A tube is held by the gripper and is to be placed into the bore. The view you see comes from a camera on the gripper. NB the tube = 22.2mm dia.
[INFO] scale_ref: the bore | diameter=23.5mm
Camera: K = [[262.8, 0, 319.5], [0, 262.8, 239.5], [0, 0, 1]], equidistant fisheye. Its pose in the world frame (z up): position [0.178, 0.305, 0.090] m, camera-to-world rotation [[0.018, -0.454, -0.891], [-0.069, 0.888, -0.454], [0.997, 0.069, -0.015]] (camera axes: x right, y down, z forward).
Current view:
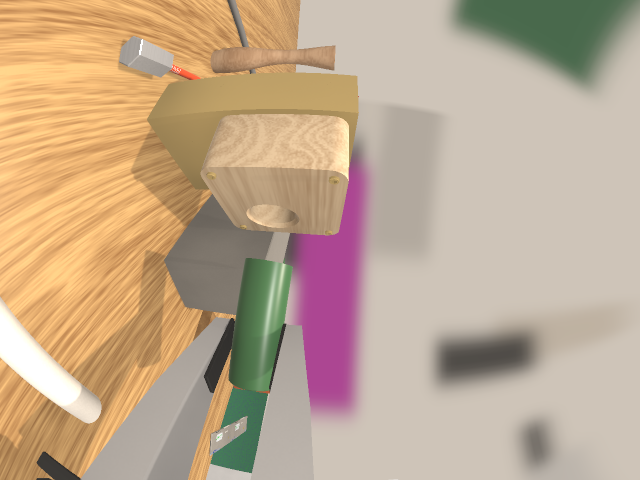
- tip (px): [268, 263]
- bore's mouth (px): [272, 217]
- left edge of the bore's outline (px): [250, 213]
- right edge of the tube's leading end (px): [292, 267]
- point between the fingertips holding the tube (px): [259, 329]
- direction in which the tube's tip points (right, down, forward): [0.14, -0.97, 0.21]
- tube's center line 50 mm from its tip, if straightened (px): [257, 373]
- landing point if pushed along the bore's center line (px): [276, 212]
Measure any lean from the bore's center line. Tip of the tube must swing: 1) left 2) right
1
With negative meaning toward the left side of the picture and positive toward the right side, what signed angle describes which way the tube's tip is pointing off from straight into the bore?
+2°
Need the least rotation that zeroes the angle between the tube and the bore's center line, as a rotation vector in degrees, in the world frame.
[4, 0, -8]
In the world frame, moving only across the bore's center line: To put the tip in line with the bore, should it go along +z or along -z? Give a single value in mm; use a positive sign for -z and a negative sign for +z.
2.7
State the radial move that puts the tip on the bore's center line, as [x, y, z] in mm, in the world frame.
[-6.0, -0.7, -2.7]
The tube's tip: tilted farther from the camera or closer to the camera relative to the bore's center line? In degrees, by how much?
closer, 9 degrees
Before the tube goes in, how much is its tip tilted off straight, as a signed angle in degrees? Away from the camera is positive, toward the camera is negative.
-9°
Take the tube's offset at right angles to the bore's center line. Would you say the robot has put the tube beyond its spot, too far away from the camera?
No
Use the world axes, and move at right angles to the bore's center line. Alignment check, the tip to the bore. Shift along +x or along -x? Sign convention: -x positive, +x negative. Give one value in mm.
6.0
